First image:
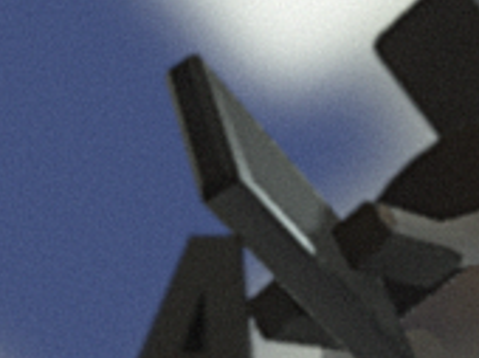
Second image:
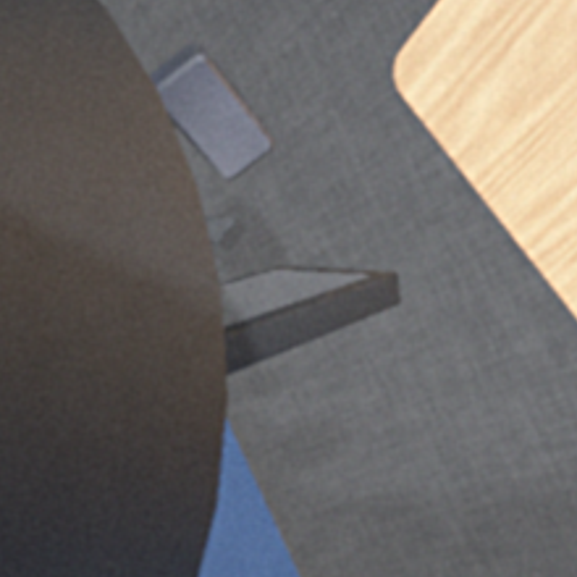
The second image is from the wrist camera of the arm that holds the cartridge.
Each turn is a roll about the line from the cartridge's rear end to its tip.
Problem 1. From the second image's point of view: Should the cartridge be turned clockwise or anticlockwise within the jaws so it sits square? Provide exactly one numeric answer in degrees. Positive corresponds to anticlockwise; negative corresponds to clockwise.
3
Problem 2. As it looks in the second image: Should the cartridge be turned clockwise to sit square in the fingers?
No
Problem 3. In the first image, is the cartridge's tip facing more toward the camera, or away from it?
Toward
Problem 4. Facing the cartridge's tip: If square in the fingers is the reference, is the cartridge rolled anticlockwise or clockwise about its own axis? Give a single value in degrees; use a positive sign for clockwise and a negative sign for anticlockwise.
-3
